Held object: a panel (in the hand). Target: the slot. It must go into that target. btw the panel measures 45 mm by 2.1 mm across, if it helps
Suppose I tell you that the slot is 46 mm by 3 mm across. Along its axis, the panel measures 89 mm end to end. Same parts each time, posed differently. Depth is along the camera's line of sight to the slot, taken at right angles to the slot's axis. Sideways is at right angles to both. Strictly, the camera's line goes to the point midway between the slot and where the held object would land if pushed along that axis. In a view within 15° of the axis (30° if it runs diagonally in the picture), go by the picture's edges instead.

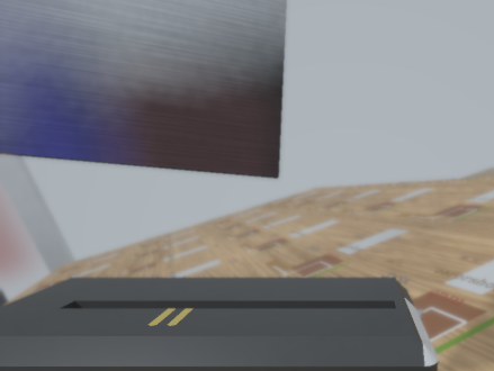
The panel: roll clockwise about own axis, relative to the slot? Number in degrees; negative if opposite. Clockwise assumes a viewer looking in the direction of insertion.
-19
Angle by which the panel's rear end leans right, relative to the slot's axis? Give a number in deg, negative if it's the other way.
6
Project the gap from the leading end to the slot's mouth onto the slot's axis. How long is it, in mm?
19.1 mm

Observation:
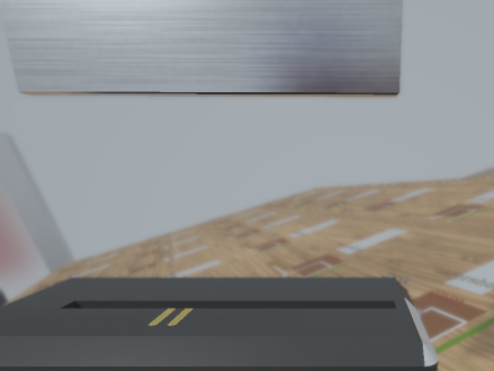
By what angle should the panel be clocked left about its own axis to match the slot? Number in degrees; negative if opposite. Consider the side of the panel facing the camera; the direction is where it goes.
0
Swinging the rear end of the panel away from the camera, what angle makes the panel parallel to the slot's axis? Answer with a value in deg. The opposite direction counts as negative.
0
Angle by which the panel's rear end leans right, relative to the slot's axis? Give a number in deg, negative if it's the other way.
0
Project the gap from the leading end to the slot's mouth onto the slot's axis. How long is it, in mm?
26.9 mm

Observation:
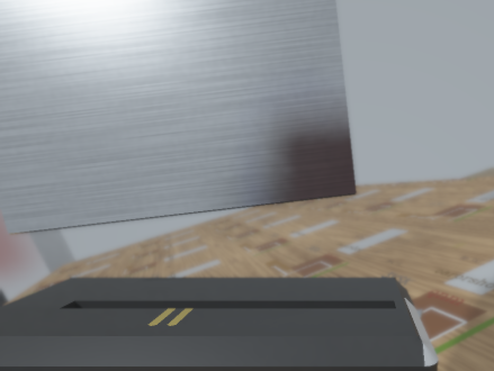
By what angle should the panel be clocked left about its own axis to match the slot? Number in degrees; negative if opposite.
1
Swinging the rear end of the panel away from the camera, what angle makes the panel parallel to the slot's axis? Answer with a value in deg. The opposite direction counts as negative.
-6
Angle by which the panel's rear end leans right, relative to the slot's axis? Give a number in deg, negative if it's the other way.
-5
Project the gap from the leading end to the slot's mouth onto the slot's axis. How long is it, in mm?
12.6 mm

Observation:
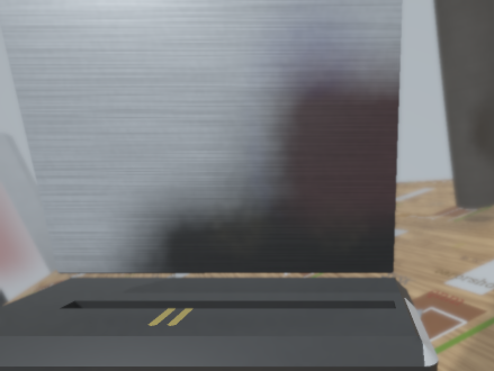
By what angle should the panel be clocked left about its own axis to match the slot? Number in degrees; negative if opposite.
0
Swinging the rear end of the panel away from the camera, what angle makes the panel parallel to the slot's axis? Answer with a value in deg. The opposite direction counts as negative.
0
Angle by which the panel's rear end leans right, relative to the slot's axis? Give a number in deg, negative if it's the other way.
0
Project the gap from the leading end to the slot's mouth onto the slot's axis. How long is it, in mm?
4.8 mm
